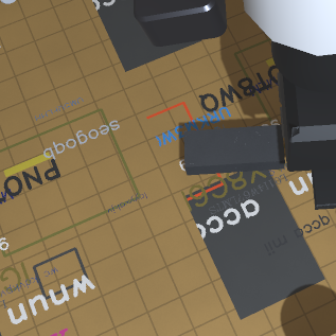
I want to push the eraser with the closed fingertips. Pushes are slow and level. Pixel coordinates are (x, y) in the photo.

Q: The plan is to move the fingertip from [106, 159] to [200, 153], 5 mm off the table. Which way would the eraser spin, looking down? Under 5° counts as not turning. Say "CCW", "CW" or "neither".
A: neither
